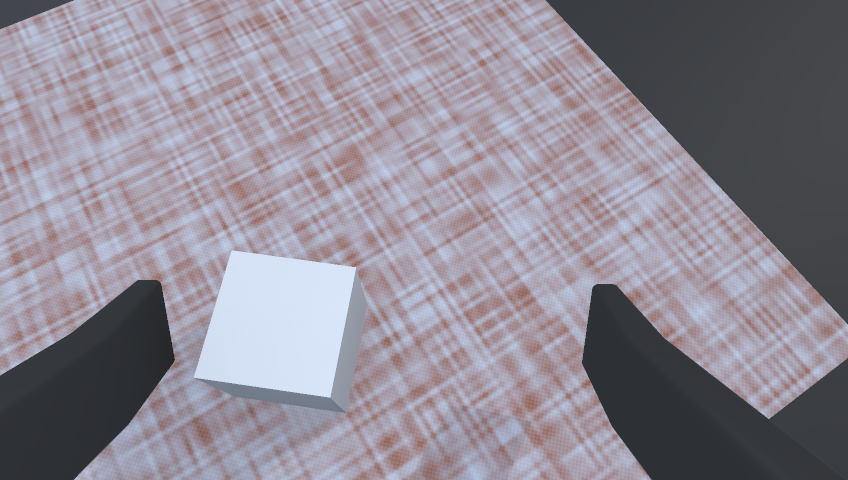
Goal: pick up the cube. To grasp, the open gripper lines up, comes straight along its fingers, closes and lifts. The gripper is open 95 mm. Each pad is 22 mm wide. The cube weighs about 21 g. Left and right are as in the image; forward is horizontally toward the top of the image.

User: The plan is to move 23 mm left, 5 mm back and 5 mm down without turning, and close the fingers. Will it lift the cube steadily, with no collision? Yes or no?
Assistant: Yes

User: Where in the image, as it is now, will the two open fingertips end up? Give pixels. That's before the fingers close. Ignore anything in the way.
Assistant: (74, 350) and (485, 353)
